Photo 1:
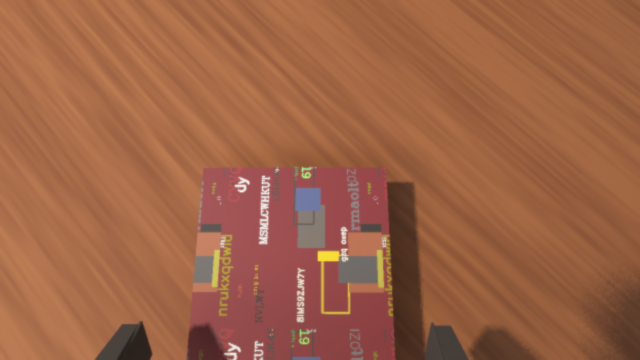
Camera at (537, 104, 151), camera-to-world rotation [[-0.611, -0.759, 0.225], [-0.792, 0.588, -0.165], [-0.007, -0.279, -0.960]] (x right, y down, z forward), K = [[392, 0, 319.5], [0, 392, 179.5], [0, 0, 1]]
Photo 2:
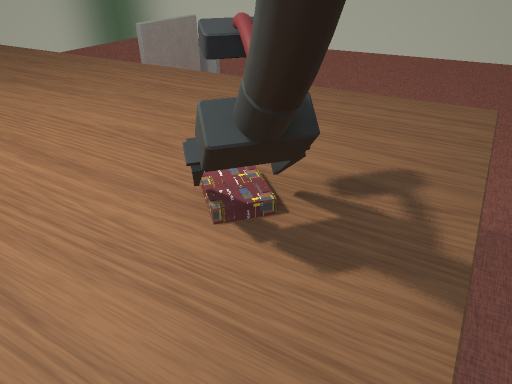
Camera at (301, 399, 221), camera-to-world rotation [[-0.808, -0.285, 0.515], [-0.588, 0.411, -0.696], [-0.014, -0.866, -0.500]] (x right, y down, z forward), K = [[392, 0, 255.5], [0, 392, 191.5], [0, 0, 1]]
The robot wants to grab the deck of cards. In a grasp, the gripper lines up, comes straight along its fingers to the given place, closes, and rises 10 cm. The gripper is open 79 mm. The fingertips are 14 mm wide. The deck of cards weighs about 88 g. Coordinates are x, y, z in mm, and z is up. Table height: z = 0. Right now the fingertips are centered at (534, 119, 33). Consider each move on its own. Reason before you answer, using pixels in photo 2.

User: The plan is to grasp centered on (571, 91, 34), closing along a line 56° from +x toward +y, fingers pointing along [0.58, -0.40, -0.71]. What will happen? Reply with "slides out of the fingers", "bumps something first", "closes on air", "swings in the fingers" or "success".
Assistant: Open fingertips: (191, 161) and (258, 150)
Their height above the table: 34 mm
Way in: clear.
Between the pads: nothing. They close 15 mm to the side of it.
Answer: closes on air

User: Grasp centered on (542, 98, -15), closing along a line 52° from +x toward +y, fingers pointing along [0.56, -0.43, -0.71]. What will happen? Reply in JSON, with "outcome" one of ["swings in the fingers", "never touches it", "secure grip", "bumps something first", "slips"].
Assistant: Open fingertips: (209, 207) and (275, 196)
Their height above the table: -15 mm
Way in: a finger hits the deck of cards at (214, 201).
Answer: {"outcome": "bumps something first"}

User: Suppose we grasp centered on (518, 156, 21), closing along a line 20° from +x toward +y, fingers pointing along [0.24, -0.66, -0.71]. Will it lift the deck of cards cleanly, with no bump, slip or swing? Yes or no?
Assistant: Open fingertips: (187, 198) and (264, 209)
Their height above the table: 21 mm
Way in: clear.
The fingers overlap it by 2 mm from their tips.
They meet a corner or a slope.
That's too steep for friction to hold.
Answer: No

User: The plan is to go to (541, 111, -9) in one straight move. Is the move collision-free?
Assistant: Path of the gripper's tip: (235, 174) to (237, 203)
Height above the table: 33 mm to -9 mm
After 29 mm, a finger hits the table at (201, 205).
Answer: No.

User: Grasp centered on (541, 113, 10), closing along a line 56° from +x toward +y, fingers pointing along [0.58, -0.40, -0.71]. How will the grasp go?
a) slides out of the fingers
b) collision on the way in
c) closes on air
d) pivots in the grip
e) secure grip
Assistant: Open fingertips: (199, 195) and (268, 183)
Their height above the table: 10 mm
Way in: clear.
The fingers overlap it by 19 mm from their tips.
Width at the pads: 65 mm
Once gripped, the pads press on it head-on.
Weight: about 88 g
Center of mass: (234, 189)
The pads can hold that.
Answer: e

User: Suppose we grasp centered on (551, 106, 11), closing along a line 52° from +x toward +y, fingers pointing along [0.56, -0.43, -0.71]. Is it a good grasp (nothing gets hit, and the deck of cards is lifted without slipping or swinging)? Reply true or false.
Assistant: Open fingertips: (196, 188) and (265, 178)
Their height above the table: 11 mm
Way in: clear.
The fingers overlap it by 17 mm from their tips.
Width at the pads: 64 mm
Once gripped, the pads press on it head-on.
Weight: about 88 g
Center of mass: (234, 189)
The pads can hold that.
Answer: true

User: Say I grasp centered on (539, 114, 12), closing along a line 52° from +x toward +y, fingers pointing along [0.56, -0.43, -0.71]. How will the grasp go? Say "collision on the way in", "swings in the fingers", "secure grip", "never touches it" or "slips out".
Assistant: Open fingertips: (199, 193) and (270, 182)
Their height above the table: 12 mm
Way in: clear.
The fingers overlap it by 16 mm from their tips.
Width at the pads: 64 mm
Once gripped, the pads press on it head-on.
Weight: about 88 g
Center of mass: (234, 189)
The pads can hold that.
Answer: secure grip

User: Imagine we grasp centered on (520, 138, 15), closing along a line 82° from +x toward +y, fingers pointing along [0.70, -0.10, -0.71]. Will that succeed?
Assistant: Open fingertips: (204, 216) and (262, 186)
Their height above the table: 15 mm
Way in: a finger hits the deck of cards at (269, 187).
Answer: No
